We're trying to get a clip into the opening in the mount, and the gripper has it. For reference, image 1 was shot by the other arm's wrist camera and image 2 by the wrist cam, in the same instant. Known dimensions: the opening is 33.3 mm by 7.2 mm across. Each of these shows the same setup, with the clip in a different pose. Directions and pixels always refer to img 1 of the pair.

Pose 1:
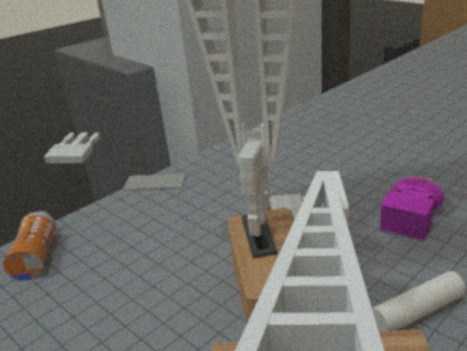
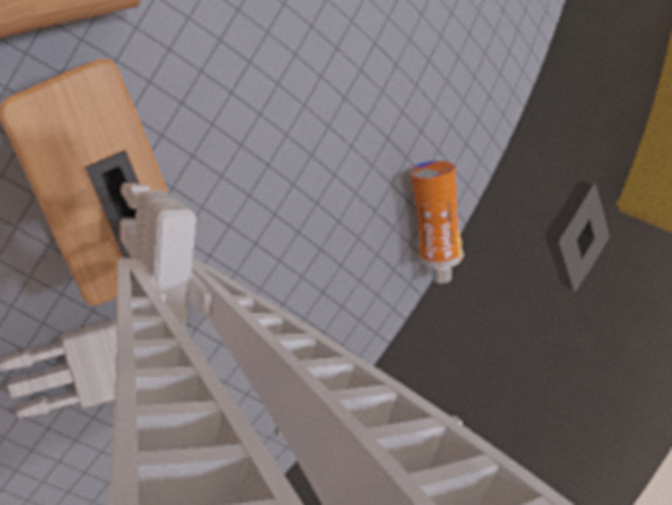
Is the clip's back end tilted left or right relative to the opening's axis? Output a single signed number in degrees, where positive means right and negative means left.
0

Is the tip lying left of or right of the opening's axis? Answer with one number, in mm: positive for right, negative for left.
+1.8

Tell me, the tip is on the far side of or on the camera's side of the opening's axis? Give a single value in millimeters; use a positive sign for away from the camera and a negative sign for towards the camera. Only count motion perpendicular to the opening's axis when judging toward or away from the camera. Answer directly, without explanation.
+2.3
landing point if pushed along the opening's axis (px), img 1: [261, 229]

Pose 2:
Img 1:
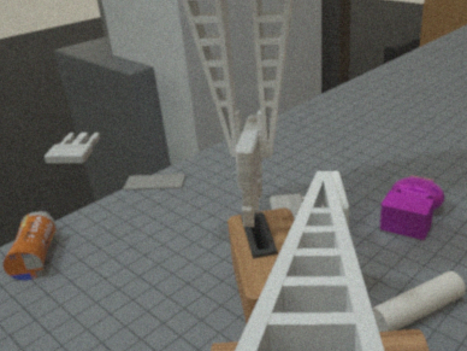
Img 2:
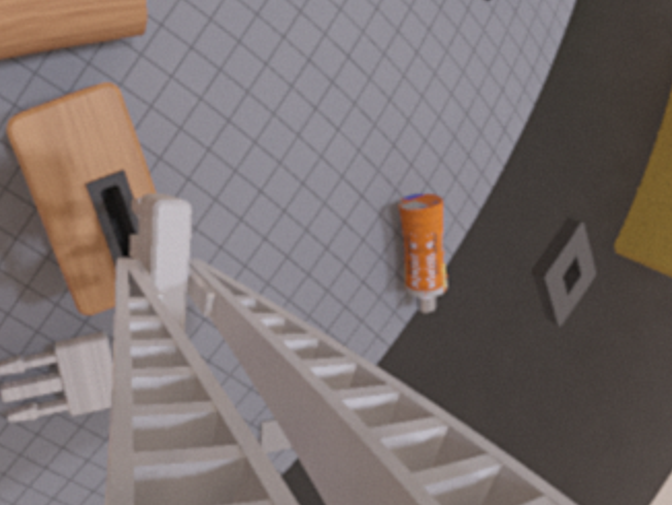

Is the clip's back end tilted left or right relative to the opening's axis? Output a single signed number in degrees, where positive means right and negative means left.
+2

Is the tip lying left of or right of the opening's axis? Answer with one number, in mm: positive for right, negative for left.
-2.0

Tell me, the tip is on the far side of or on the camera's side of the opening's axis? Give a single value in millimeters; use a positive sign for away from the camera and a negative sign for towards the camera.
+1.1
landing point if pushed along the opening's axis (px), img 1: [254, 231]

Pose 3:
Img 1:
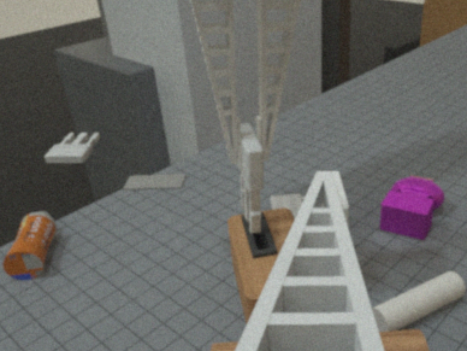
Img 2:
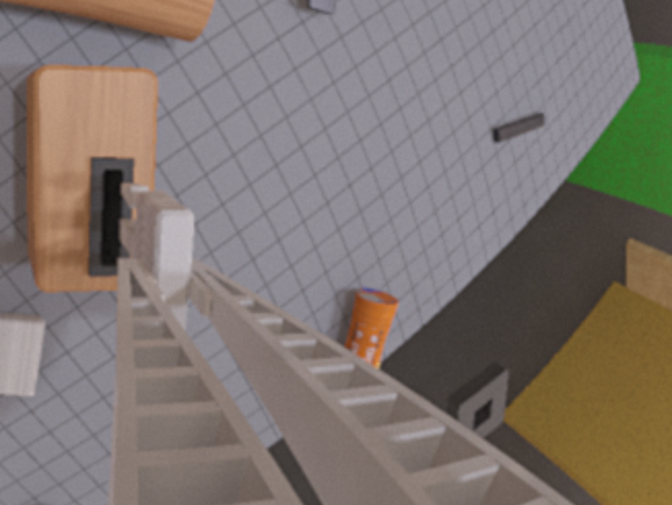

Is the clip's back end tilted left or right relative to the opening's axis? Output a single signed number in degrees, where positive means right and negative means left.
+3

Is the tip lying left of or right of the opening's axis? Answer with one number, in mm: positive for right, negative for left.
-3.6

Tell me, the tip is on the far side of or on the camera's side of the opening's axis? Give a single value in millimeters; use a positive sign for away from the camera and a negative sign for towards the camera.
+0.5
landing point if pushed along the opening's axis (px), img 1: [252, 232]

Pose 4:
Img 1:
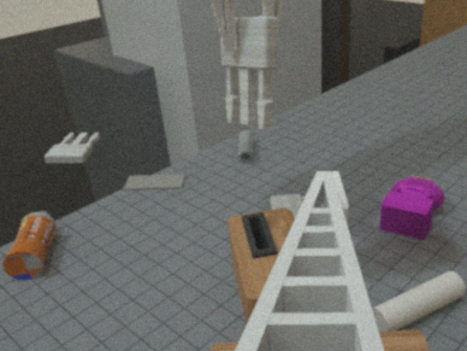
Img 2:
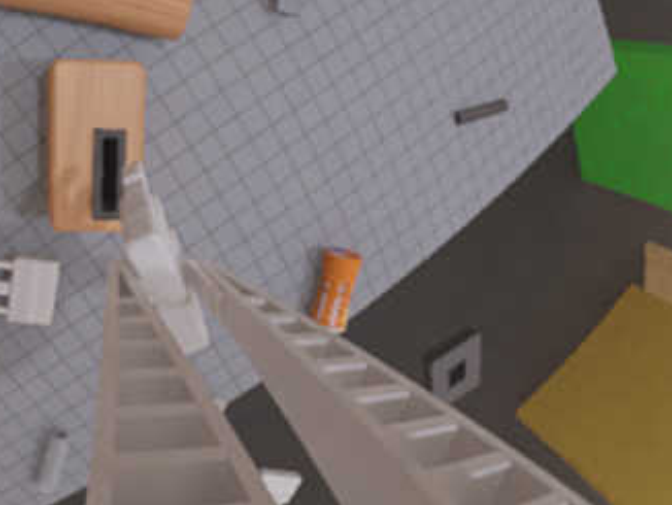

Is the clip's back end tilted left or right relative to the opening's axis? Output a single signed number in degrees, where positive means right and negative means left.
+4

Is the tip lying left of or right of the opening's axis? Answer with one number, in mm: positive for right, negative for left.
-0.6

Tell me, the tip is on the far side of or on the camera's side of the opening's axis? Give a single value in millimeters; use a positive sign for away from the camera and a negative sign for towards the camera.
-3.6
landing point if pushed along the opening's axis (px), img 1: [257, 235]

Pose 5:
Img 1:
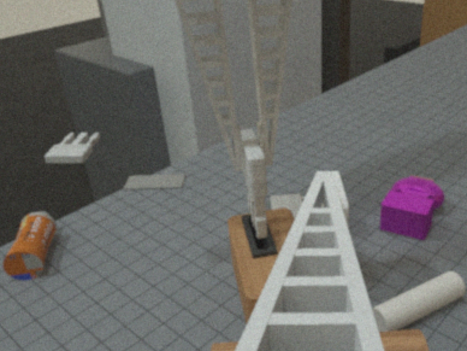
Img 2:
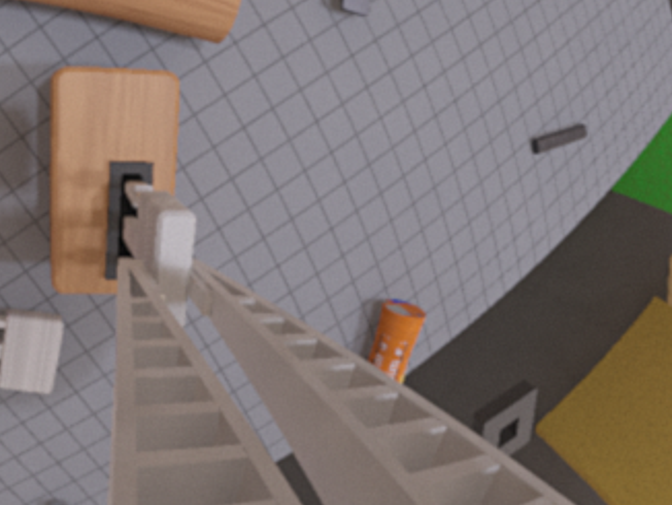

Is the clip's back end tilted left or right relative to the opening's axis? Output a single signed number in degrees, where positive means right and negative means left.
0

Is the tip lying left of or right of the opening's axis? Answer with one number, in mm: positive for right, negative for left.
+0.1

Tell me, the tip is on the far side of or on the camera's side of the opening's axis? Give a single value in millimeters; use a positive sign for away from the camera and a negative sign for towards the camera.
-0.5
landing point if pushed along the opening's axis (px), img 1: [258, 232]

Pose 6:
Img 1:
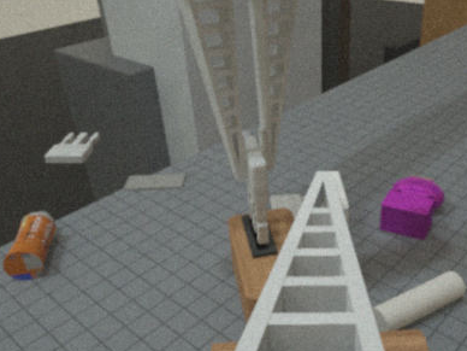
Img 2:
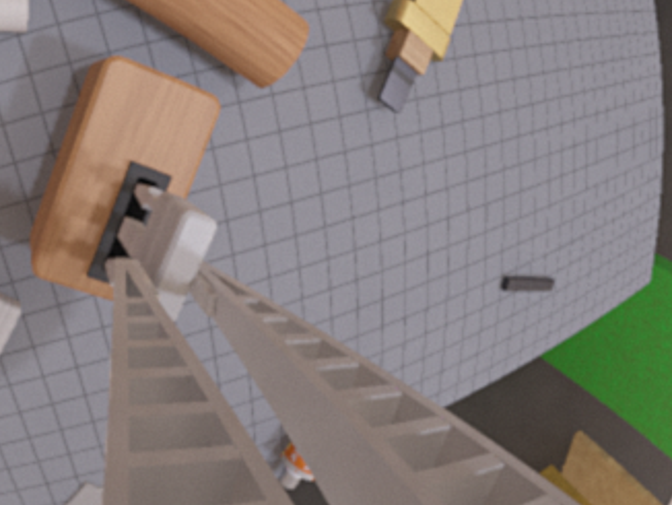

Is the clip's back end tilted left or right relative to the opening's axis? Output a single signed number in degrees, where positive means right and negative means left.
0

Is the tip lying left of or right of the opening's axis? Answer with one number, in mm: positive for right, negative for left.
+0.6

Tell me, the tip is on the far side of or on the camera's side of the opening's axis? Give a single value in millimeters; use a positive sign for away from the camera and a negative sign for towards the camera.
+0.1
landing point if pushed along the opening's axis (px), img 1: [259, 232]
